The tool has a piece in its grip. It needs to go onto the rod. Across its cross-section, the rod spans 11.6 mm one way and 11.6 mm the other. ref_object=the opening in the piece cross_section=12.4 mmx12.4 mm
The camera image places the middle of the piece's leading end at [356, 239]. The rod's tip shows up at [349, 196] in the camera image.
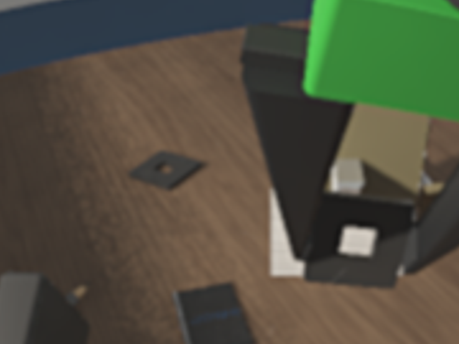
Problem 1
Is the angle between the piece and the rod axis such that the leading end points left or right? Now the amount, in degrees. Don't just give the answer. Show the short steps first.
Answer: Leading end at [356, 239]
10 mm back along its center line: [360, 251]
If it were straight, that would be at [359, 255]
The difference has a component of 2.4 px right
At about 2.76 px/mm, that's 2.4 / 2.76 = 0.9 mm
Its back end leans asin(0.9 / 10) = 5° that way, so its leading end points left
Final answer: left, 5°

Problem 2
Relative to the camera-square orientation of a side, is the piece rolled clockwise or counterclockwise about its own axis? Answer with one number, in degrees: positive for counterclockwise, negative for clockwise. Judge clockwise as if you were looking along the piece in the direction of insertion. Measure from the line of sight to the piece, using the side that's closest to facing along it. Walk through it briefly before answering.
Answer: Across its leading end, its midline runs from [308, 233] to [402, 243]
Square to the camera, that would run from [310, 254] to [402, 223]
So it's rolled about 28° clockwise
Final answer: -28

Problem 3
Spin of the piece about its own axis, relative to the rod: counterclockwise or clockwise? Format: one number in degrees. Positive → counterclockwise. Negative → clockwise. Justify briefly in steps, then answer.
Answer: Across its leading end, its midline runs from [308, 233] to [402, 243]
Matched to the rod, that would run from [308, 239] to [403, 238]
So it's rolled about 8° clockwise
Final answer: -8

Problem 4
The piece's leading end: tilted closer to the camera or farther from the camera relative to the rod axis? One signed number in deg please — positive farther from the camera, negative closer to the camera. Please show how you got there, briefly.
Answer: If it were straight, the piece would be seen about 37° from end-on
It's seen about 28° from end-on
Its back end leans 37 - 28 = 9° closer to the camera, so its leading end points farther from the camera
Final answer: 9

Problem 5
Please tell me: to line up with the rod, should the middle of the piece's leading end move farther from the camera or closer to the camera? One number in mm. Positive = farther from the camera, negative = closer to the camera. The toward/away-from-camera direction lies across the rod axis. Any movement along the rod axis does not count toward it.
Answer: 3.7

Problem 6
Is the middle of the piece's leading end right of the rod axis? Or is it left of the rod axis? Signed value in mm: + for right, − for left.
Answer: 0.5
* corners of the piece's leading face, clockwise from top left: [317, 188], [413, 200], [392, 284], [301, 276]
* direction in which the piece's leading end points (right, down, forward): [-0.16, -0.45, 0.88]
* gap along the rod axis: 35.6 mm
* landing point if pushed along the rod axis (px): [349, 188]
